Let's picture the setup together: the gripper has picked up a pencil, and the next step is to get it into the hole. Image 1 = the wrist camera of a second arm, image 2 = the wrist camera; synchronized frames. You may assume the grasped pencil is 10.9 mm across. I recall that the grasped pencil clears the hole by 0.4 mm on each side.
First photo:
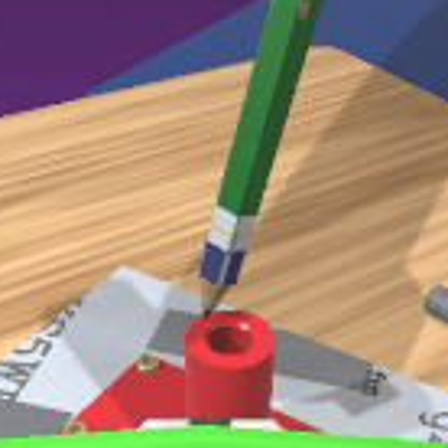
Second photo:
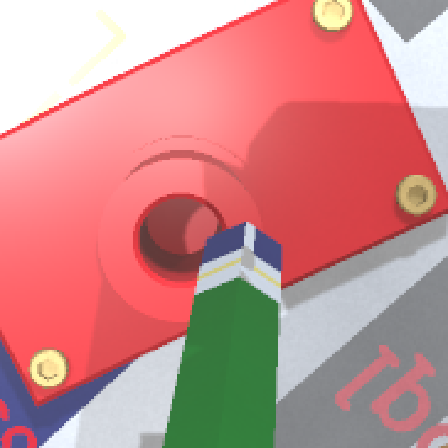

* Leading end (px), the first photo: [205, 317]
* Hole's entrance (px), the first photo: [230, 337]
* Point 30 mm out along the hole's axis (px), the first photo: [232, 235]
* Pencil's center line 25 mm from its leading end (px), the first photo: [229, 233]
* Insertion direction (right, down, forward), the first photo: [-0.03, 0.78, 0.62]
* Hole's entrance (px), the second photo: [180, 240]
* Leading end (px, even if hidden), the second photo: [246, 228]
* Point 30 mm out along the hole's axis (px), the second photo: [179, 271]
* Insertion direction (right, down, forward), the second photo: [-0.04, -0.30, 0.95]
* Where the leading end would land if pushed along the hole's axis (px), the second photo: [246, 227]
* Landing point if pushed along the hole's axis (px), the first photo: [205, 321]
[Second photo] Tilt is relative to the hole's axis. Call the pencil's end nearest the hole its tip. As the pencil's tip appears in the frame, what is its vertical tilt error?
Tip tilted up
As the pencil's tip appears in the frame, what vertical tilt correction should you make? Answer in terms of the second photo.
Tip tilted down
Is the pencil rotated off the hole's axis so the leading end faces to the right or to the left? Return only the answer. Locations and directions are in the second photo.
Right
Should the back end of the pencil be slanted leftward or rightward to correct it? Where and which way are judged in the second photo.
It should be slanted rightward.
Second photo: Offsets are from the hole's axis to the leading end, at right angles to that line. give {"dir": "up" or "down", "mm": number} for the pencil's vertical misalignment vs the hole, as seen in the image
{"dir": "up", "mm": 1.8}
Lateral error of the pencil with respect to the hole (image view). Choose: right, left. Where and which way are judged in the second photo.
Right
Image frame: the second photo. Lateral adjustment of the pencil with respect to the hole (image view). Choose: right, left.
Left
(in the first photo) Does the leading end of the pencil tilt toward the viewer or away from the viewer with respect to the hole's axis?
Toward
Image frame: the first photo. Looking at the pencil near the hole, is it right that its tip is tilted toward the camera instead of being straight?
Yes
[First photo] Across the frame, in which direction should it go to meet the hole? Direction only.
right
